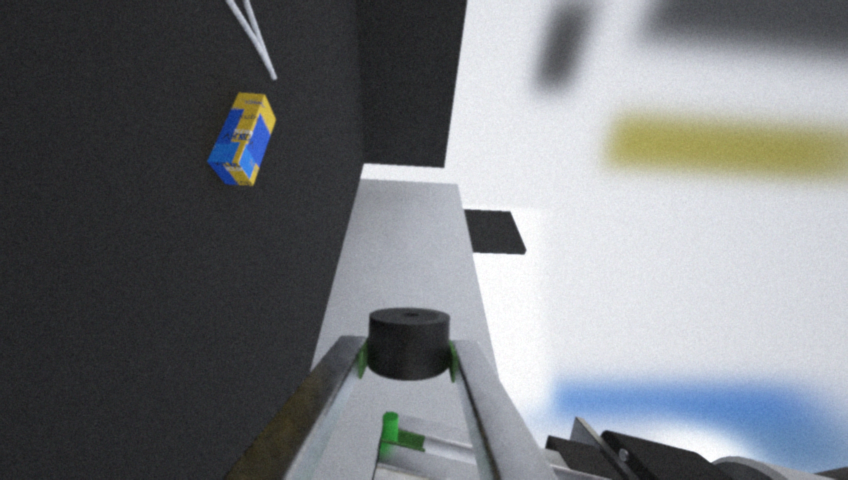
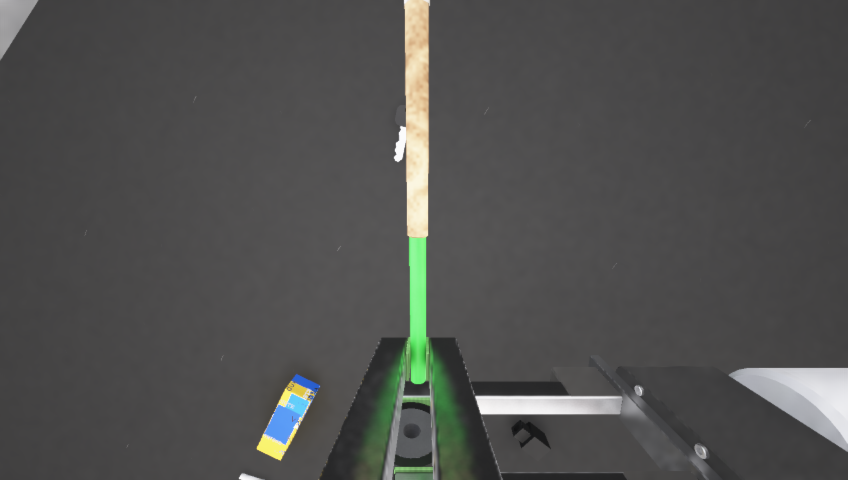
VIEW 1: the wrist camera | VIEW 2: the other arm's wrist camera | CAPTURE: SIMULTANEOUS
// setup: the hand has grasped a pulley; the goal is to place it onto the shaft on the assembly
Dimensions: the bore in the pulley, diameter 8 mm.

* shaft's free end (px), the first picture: (390, 416)
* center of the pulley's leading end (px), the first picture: (408, 364)
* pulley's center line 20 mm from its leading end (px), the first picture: (409, 319)
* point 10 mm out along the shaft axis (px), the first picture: (391, 393)
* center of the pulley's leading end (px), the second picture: (411, 430)
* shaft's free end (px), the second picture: (418, 379)
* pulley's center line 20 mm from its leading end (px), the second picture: (410, 466)
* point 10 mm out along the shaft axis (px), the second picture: (418, 397)
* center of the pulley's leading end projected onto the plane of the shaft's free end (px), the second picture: (411, 389)
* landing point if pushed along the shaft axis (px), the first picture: (406, 412)
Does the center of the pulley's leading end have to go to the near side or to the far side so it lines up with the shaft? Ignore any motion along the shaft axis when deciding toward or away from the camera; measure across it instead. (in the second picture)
far side
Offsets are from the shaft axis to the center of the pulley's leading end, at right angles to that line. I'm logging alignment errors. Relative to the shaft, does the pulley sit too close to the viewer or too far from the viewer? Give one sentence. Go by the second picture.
It sits too close to the viewer.
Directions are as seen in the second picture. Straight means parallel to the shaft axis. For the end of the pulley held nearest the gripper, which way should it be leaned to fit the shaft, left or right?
right
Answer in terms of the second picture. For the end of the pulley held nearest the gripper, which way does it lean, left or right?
left
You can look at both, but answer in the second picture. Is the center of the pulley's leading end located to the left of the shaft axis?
yes
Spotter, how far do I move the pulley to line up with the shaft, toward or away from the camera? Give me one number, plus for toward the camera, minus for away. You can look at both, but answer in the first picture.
+2.7 mm
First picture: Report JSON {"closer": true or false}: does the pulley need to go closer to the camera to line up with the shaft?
{"closer": true}
